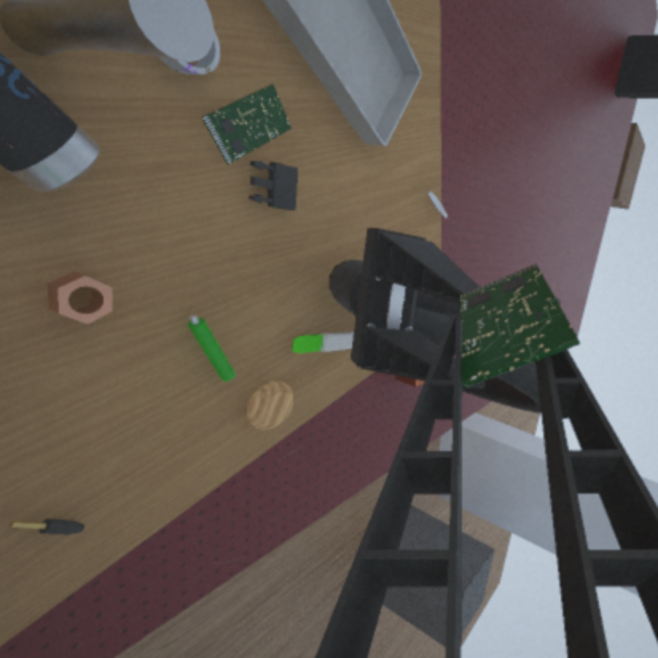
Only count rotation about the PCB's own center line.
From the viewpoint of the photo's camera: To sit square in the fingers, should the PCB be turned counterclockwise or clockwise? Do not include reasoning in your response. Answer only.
Clockwise
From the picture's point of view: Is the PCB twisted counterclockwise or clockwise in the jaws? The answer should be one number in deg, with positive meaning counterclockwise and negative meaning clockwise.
22
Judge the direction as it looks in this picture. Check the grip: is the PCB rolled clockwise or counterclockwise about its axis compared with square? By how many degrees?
Counterclockwise, 22°
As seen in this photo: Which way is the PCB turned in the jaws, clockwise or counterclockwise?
Counterclockwise
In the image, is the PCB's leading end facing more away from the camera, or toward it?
Away
